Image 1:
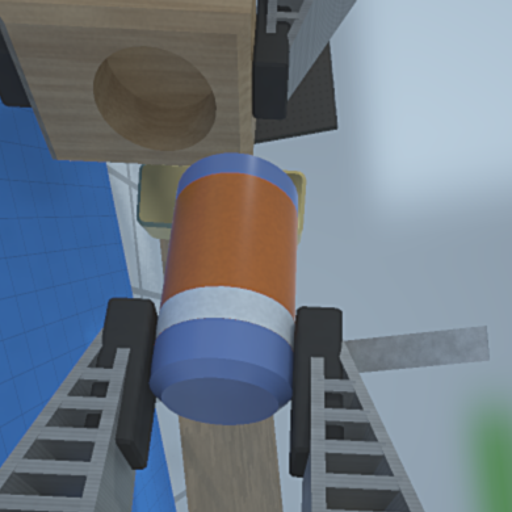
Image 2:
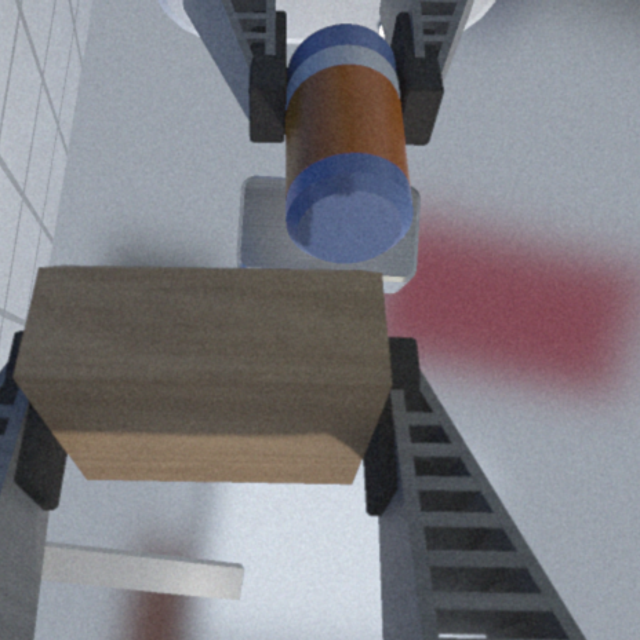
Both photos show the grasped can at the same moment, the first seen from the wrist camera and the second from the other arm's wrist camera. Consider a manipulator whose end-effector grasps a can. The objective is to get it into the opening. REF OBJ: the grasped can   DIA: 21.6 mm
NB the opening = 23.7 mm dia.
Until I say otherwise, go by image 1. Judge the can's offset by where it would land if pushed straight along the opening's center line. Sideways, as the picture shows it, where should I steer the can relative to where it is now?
Further left
